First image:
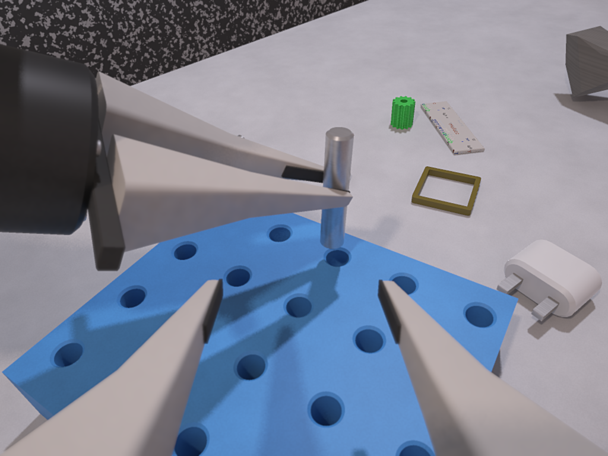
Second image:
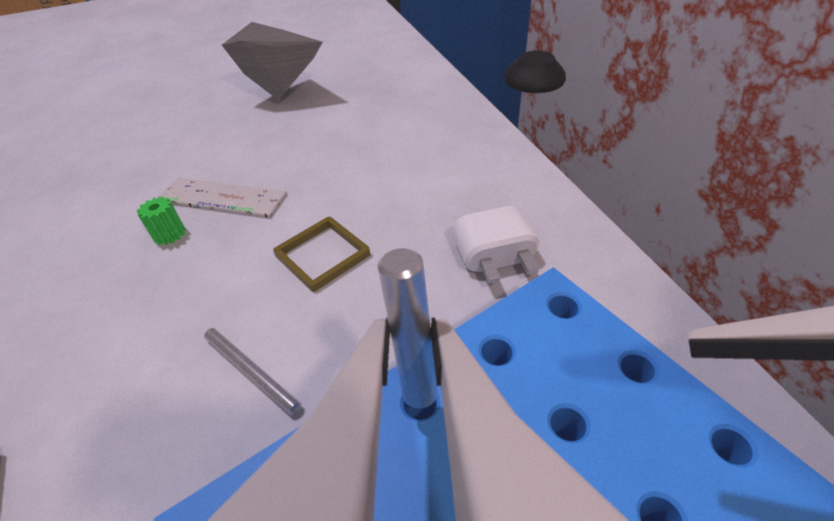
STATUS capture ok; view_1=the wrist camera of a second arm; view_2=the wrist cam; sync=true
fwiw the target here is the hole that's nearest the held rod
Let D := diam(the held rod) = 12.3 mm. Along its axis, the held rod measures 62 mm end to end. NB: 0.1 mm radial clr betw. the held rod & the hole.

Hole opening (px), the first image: x=337, y=256
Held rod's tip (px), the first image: x=331, y=242
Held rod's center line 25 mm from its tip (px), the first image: x=334, y=202
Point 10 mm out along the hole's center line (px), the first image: x=337, y=243
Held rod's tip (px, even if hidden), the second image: x=420, y=394
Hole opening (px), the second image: x=420, y=402
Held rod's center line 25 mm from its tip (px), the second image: x=413, y=349
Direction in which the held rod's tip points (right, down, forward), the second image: [0.09, 0.76, 0.65]
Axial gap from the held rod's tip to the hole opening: 1.23 cm
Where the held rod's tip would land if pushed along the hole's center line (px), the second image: x=422, y=411
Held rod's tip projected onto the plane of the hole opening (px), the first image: x=332, y=259

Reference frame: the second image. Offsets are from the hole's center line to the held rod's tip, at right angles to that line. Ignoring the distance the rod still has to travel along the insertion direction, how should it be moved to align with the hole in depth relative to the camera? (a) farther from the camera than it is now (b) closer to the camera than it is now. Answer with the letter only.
a

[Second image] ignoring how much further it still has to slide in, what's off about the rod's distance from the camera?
it's too close

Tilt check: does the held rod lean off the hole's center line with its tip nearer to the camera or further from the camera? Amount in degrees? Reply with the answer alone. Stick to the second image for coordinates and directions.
6° nearer

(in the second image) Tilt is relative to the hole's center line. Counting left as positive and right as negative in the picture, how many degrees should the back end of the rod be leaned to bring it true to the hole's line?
-2°

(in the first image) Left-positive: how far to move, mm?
-2.9 mm

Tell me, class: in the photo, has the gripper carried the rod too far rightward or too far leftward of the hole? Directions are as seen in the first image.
It has carried it too far leftward.
